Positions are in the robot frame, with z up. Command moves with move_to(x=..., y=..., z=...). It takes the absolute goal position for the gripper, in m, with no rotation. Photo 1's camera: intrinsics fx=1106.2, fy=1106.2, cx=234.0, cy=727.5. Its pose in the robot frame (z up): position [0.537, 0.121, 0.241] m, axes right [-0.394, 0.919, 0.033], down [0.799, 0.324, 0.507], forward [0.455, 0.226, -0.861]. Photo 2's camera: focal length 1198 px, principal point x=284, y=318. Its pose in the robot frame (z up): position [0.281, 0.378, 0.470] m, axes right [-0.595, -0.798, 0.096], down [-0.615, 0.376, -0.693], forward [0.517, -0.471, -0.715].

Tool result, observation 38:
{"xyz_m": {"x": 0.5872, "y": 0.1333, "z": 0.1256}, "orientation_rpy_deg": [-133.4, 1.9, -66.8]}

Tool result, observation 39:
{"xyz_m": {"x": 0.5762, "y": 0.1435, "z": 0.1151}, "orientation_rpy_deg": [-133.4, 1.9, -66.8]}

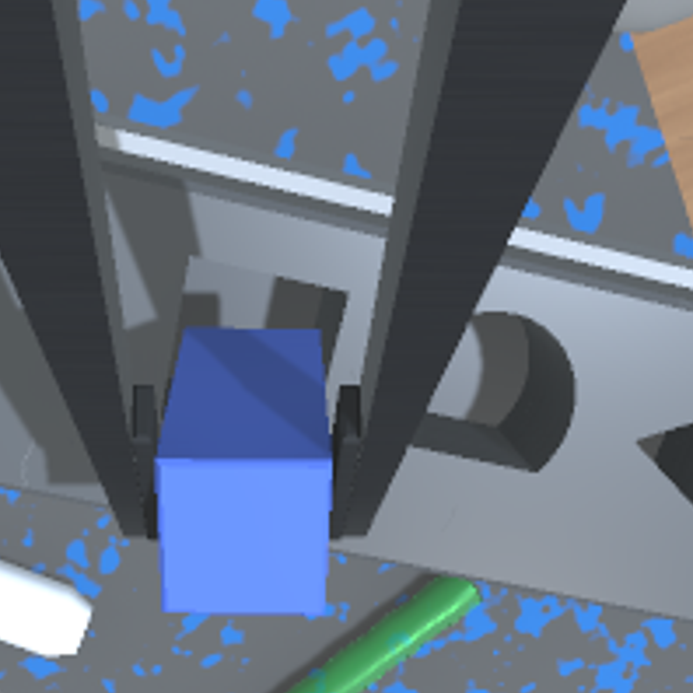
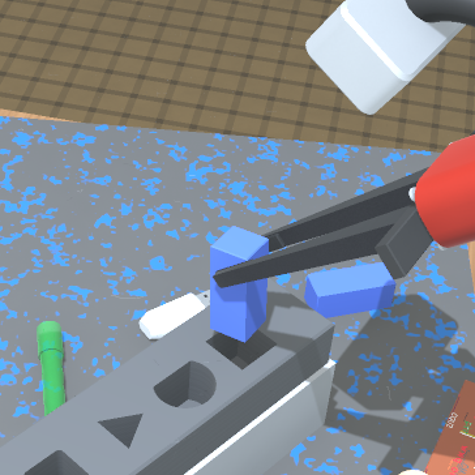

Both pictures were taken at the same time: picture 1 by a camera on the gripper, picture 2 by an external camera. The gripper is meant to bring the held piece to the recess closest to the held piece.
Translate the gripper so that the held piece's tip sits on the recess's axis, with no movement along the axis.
move_to(x=0.5733, y=0.1428, z=0.1151)
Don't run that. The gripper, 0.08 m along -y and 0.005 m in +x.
move_to(x=0.5812, y=0.0635, z=0.1151)
